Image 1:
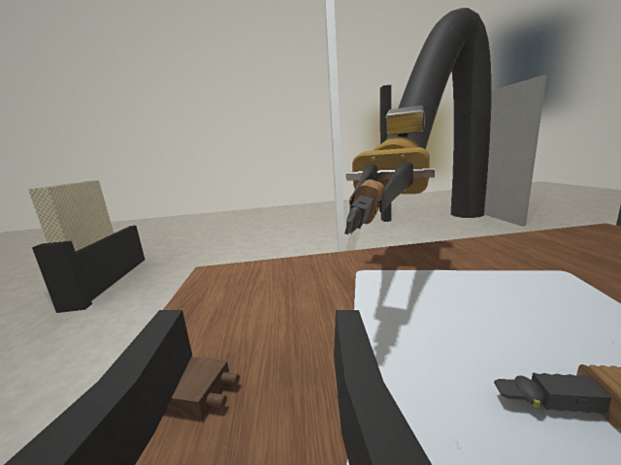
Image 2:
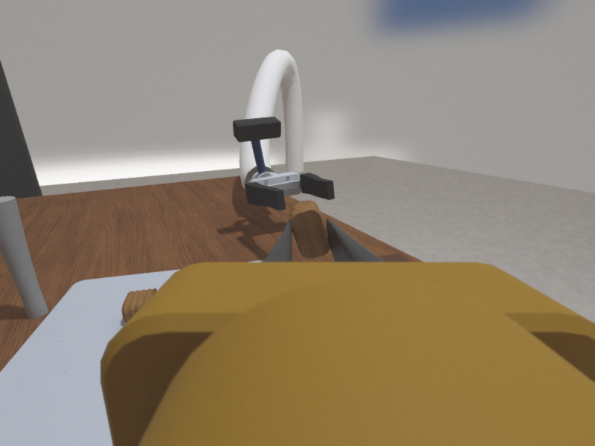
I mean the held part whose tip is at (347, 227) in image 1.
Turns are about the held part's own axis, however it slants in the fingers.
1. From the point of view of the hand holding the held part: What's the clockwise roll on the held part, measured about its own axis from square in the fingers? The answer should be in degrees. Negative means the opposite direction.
-18
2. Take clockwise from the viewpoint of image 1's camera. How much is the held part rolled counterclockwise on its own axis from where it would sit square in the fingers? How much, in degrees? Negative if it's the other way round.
-18
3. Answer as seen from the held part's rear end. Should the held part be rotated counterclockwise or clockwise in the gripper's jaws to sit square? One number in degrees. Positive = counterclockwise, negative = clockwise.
-18
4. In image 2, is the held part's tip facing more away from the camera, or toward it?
away
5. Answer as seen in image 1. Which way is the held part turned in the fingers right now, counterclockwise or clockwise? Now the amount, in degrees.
clockwise, 18°
